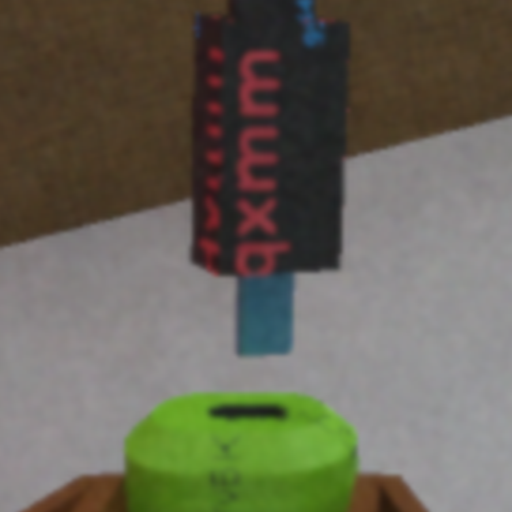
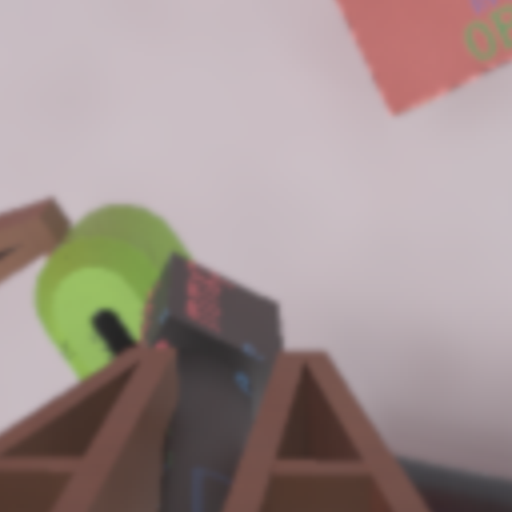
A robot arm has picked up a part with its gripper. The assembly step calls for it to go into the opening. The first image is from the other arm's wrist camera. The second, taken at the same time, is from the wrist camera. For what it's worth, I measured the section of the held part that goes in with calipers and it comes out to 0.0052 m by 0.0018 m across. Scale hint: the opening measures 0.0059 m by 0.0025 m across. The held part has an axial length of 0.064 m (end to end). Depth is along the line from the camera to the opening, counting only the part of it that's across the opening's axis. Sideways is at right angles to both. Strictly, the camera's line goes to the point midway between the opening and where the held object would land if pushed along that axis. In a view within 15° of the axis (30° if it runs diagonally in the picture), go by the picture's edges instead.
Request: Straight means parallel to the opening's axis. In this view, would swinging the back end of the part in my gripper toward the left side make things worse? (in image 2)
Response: No
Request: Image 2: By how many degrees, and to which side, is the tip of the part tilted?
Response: 6° to the left
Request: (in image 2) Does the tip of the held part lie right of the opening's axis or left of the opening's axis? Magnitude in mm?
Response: 6 mm right
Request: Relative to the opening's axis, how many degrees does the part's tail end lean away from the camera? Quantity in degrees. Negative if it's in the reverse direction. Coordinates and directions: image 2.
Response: -4
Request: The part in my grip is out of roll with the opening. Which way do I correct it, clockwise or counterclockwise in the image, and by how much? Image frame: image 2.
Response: Clockwise, by 29°.
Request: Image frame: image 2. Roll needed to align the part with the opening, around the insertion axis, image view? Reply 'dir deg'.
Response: cw 29
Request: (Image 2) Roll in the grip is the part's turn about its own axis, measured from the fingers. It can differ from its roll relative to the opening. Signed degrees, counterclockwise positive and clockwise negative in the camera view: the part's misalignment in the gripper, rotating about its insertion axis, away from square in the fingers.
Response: -29°
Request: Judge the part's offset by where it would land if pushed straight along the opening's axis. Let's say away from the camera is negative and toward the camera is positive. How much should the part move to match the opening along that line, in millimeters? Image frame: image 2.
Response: -10 mm
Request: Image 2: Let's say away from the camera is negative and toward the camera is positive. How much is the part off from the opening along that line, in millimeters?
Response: +10 mm
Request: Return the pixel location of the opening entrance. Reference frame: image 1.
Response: (247, 411)
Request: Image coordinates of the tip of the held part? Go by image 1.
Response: (263, 353)
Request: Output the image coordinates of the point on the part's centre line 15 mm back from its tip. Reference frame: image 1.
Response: (268, 179)
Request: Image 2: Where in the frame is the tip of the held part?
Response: (211, 282)
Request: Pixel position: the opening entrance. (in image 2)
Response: (116, 336)
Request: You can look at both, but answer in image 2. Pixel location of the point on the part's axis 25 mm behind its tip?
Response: (211, 362)
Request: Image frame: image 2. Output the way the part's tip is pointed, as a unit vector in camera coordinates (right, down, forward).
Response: [-0.12, -0.30, 0.95]
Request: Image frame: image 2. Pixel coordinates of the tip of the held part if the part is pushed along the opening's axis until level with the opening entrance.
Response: (212, 280)
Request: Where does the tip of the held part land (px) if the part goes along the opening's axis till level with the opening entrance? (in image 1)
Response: (264, 360)
